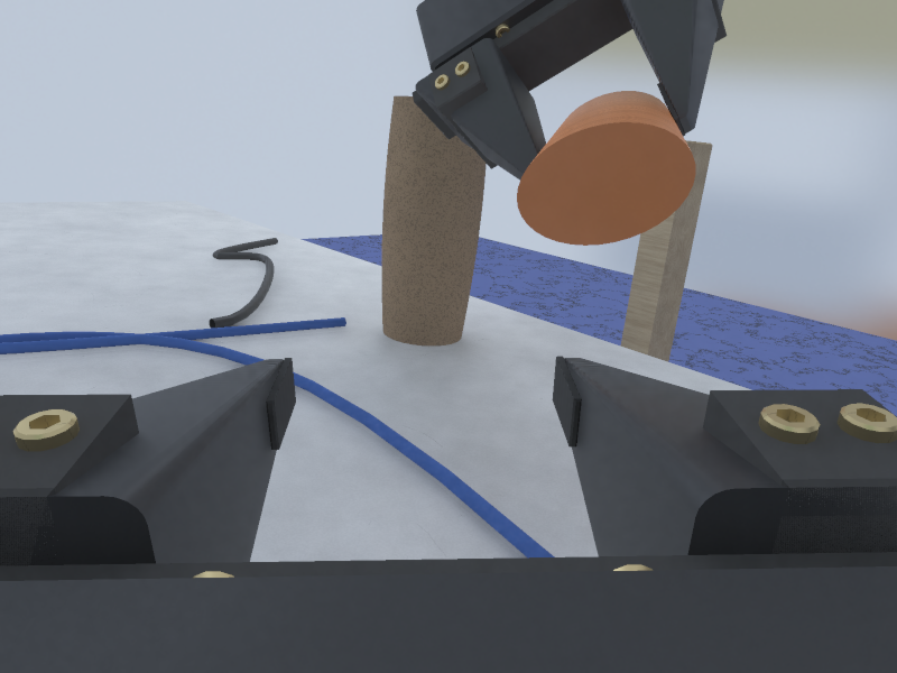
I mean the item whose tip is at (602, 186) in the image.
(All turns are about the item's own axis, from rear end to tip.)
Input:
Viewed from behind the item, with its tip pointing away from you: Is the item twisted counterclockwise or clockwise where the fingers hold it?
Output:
Counterclockwise
